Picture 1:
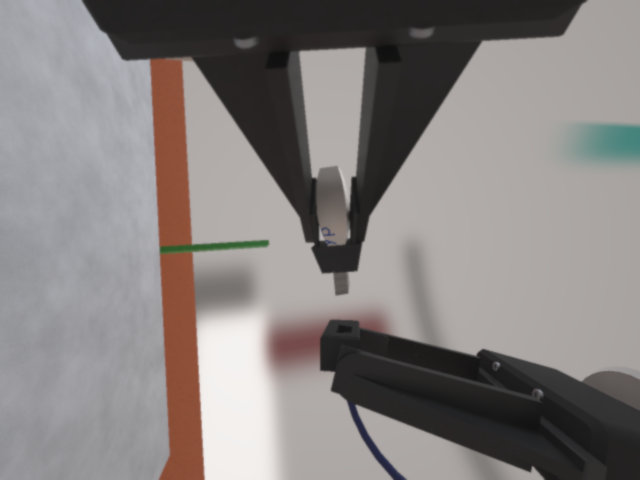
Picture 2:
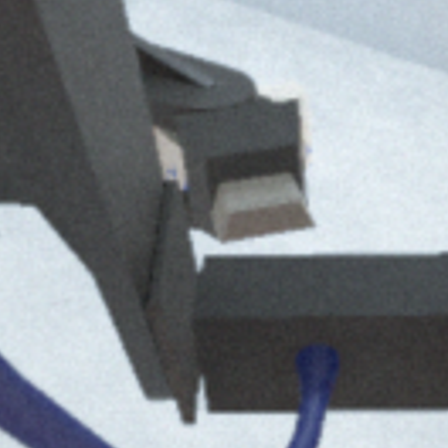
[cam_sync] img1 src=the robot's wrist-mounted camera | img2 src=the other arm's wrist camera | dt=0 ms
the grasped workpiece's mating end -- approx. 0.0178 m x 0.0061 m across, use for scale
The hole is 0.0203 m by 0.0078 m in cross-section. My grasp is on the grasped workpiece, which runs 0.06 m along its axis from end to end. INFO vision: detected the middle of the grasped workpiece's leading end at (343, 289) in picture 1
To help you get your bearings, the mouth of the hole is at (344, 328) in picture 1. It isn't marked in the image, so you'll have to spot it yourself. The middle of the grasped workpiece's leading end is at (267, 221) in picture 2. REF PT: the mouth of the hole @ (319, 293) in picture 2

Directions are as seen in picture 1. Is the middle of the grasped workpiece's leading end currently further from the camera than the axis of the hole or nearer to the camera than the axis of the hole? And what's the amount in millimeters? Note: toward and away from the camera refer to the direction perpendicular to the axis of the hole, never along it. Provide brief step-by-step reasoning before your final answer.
Picture 1: tip at (343, 289), hole at (344, 328)
Picture 2: tip at (267, 221), hole at (319, 293)
Let g be the gap along the axis, d the offset away from picture 1's camera, and s the offset to the right in picture 1
s ≈ -0.7 mm
In picture 1 it looks 18.7 mm out along the axis: 0.98 g + 0.21 d = 18.7
In picture 2 it looks -9.4 mm across the axis (right is positive): 1.0 d = -9.4
Solving: g = 21.1 mm, d = -9.4 mm
Answer: Nearer, 9.4 mm
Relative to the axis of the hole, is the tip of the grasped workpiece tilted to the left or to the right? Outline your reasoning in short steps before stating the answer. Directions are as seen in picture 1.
Tip at (343, 289)
50 mm back along its center line: (333, 191)
If it were straight, that would be at (343, 194)
The difference has a component of 9.5 px to the left
At about 1.97 px/mm, that's 9.5 / 1.97 = 4.8 mm
Its tail end leans asin(4.8 / 50) = 6° that way, so its tip points to the right
Answer: Right
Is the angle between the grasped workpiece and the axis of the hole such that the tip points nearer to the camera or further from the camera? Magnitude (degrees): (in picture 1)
Further, 14°
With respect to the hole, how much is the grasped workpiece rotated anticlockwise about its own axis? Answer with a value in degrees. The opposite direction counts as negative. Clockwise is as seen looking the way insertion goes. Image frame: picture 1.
-2
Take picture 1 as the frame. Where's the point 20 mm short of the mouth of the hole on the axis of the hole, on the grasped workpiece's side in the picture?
(344, 290)
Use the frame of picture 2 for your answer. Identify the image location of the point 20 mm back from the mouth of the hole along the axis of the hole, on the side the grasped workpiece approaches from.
(321, 223)
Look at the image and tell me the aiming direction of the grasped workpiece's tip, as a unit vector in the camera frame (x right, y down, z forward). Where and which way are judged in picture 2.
[0.24, 0.58, -0.78]
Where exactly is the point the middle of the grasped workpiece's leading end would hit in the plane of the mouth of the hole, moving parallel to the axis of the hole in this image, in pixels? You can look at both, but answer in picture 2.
(259, 295)
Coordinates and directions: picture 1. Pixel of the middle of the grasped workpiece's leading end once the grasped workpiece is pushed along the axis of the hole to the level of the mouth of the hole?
(343, 332)
